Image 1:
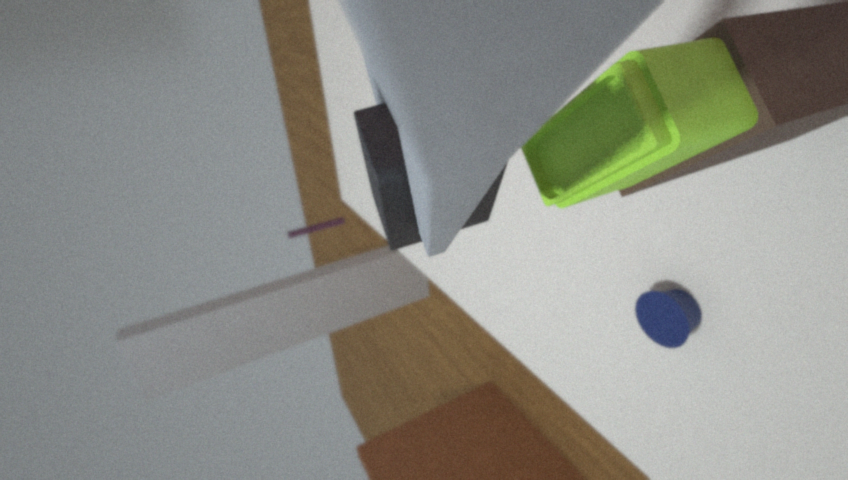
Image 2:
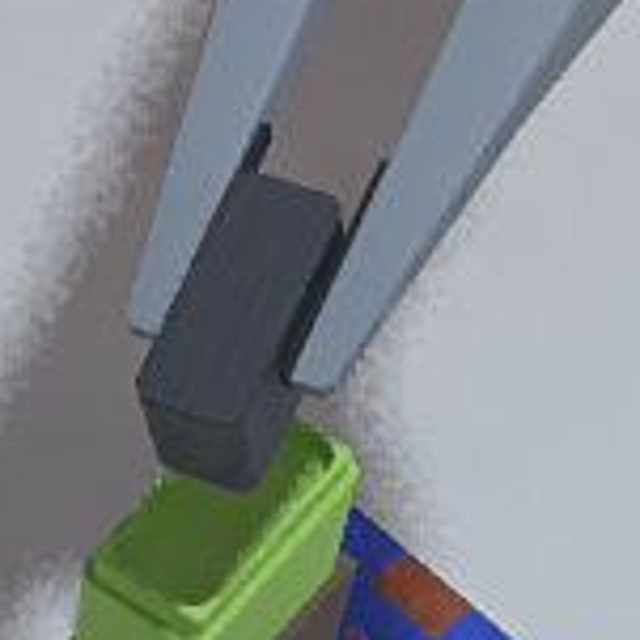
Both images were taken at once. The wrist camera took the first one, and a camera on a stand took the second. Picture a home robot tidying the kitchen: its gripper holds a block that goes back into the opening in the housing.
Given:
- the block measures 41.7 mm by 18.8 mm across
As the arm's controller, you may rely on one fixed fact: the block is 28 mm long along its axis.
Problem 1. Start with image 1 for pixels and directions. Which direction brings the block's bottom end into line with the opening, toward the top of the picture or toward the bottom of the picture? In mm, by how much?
down, 2.5 mm
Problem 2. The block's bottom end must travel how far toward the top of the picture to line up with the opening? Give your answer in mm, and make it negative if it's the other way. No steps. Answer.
-2.5
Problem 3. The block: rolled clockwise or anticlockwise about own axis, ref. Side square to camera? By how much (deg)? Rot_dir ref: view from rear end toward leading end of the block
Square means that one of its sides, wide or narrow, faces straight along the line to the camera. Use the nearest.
anticlockwise, 27.5°
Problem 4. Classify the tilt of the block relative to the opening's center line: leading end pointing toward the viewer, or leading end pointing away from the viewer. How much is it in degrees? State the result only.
toward, 16.7°
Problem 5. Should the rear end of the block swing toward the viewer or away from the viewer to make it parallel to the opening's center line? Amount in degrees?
toward, 16.7°
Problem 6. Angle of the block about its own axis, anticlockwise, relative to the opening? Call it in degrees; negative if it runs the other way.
+11.9
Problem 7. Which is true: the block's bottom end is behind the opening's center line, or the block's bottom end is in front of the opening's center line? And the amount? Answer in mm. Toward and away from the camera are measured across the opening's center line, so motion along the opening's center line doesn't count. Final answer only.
in front, 3.6 mm
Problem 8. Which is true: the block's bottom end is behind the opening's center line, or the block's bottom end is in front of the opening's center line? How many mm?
in front, 3.6 mm
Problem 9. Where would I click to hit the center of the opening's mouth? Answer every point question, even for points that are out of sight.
[575, 145]
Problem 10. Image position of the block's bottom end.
[485, 158]
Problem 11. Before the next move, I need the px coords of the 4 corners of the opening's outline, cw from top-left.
[522, 146], [615, 68], [650, 143], [545, 202]
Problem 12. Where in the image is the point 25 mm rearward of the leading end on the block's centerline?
[387, 187]
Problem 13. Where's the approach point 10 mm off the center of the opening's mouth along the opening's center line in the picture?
[548, 152]
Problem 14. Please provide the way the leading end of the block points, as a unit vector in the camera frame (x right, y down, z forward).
[0.95, -0.30, 0.11]
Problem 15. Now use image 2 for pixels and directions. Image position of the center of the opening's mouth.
[224, 501]
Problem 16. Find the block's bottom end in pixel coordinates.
[253, 371]
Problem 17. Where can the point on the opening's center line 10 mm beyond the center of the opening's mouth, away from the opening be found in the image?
[231, 469]
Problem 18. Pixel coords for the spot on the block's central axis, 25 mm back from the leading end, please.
[239, 305]
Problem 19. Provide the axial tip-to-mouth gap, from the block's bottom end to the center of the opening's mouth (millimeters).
32.4 mm
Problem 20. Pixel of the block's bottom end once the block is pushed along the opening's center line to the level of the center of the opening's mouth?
[232, 482]
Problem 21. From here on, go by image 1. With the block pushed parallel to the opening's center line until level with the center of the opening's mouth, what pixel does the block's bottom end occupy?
[583, 133]
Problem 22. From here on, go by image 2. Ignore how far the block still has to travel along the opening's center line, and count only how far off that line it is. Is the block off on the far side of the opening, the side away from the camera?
Yes
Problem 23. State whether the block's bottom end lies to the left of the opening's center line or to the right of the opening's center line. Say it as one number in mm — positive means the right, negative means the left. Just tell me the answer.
+0.6
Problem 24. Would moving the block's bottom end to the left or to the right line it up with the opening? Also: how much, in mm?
left, 0.6 mm
